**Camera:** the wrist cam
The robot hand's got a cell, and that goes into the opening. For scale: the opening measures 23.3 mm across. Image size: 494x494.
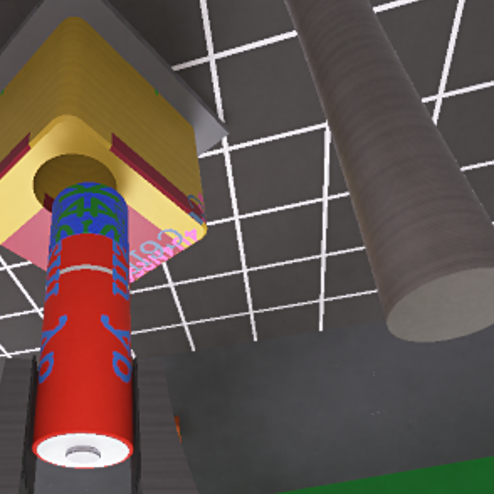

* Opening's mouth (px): (74, 188)
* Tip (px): (90, 211)
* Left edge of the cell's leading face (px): (52, 209)
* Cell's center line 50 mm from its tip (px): (85, 368)
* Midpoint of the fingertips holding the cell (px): (85, 375)
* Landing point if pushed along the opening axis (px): (90, 198)
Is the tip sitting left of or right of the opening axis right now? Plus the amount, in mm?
Right, 4.5 mm
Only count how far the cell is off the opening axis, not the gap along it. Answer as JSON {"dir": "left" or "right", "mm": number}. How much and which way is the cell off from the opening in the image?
{"dir": "right", "mm": 4.5}
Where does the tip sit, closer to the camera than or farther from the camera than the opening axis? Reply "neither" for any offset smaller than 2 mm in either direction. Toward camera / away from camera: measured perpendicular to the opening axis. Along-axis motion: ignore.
Farther
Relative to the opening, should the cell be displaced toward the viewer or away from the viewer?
Toward the viewer
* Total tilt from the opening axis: 0°
